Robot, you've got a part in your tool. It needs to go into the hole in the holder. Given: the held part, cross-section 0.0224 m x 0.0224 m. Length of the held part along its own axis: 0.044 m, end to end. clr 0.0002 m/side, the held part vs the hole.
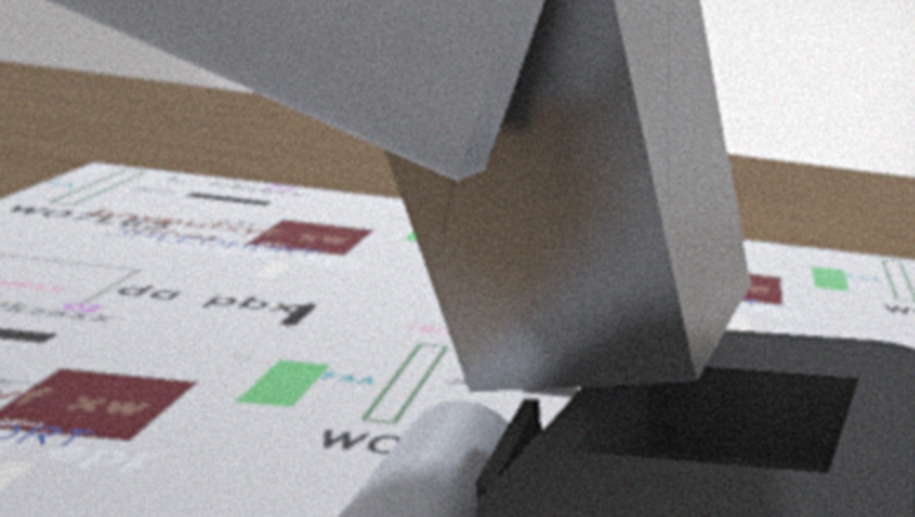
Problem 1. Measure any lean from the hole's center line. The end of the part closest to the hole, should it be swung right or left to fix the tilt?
It should be swung left.

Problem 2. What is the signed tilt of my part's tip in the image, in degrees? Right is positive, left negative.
10°

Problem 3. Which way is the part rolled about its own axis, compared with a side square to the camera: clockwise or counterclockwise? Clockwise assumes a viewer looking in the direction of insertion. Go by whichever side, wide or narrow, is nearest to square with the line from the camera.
Clockwise

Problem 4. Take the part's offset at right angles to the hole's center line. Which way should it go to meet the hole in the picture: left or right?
Right

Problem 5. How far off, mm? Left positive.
10.2 mm

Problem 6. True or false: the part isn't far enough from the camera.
False

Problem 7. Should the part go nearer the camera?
Yes

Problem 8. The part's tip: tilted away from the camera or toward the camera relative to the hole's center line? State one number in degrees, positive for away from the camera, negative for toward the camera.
3

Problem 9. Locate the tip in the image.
(618, 335)

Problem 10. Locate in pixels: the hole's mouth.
(727, 411)

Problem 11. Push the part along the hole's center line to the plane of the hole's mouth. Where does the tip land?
(621, 378)
